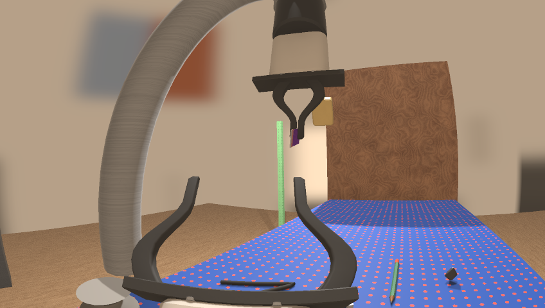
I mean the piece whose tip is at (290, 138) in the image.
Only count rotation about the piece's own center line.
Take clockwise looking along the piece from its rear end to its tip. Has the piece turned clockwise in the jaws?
No
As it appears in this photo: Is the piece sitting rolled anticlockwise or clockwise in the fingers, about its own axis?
Clockwise
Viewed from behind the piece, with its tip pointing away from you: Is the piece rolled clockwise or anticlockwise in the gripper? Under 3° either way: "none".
Anticlockwise
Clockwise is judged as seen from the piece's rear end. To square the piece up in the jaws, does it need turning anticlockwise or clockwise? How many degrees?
Clockwise, 7°
